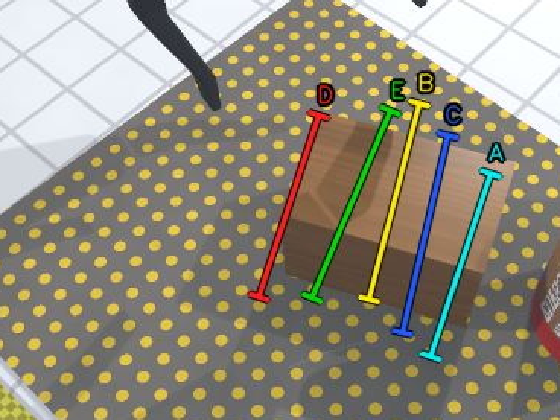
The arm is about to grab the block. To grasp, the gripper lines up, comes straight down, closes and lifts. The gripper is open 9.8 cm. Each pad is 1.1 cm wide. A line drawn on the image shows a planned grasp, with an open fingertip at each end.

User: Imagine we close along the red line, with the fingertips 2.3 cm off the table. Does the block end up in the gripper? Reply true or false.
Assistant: false
